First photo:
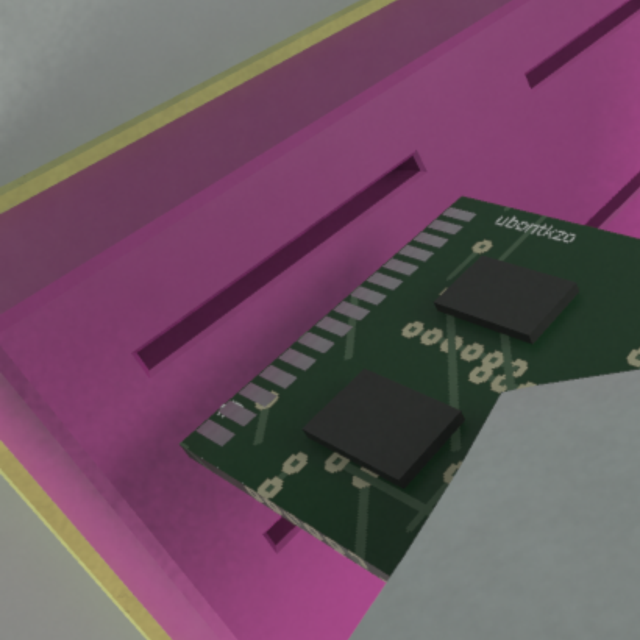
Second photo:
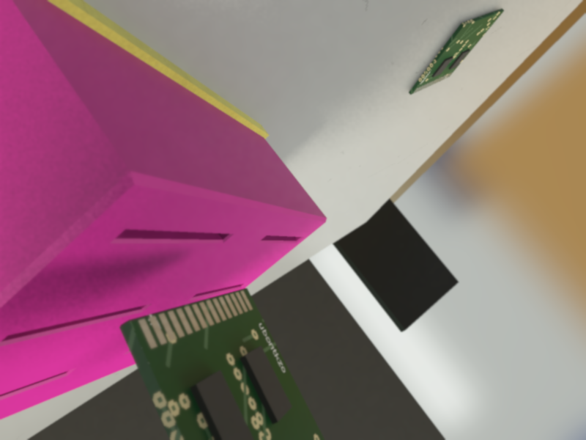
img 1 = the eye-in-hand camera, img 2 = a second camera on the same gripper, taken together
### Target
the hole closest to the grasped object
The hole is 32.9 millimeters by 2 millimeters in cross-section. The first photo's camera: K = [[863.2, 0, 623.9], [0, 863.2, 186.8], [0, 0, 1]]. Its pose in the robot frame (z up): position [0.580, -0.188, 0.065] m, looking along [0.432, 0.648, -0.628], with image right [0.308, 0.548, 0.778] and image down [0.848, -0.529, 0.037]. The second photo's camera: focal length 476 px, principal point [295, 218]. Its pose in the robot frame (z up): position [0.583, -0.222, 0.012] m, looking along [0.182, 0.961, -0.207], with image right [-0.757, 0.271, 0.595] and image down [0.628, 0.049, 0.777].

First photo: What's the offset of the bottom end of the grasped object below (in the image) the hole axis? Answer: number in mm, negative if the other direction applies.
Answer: 5

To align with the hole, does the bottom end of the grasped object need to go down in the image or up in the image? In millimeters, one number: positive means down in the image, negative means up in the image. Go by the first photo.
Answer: -5

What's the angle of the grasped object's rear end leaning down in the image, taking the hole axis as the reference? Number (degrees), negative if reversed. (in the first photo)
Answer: 6

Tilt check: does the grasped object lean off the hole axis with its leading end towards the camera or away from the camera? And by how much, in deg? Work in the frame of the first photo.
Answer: Towards, 6 deg

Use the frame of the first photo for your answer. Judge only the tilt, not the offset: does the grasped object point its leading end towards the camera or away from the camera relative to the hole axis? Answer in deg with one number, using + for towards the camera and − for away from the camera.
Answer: 6

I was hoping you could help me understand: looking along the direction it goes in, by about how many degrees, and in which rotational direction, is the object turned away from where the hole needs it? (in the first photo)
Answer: 3° counterclockwise

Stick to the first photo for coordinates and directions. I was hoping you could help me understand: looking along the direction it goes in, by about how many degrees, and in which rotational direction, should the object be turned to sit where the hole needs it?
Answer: 3° clockwise

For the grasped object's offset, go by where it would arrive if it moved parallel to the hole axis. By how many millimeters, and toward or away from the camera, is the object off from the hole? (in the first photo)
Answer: 1 mm toward the camera.

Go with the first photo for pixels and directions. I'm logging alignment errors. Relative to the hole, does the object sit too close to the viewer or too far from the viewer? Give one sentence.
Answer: It sits too close to the viewer.
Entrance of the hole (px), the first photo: [299, 250]
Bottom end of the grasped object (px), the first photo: [341, 309]
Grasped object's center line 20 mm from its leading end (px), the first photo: [510, 374]
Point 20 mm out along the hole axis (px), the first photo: [431, 270]
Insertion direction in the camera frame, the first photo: [-0.78, -0.04, 0.63]
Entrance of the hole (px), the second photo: [185, 237]
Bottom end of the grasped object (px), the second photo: [196, 302]
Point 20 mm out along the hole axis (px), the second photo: [258, 343]
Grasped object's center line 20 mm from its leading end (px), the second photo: [259, 431]
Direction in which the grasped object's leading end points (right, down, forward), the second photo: [-0.47, -0.86, 0.18]
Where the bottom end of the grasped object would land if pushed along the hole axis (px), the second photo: [160, 248]
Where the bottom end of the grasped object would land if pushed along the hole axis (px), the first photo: [281, 296]

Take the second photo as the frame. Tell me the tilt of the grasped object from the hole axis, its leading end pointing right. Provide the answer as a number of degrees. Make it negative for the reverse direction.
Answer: 8

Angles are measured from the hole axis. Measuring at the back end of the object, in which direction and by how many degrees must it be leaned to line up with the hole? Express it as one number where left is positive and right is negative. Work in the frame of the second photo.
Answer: -8°

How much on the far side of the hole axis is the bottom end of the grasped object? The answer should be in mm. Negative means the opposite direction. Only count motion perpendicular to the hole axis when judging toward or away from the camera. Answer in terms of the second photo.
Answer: -2
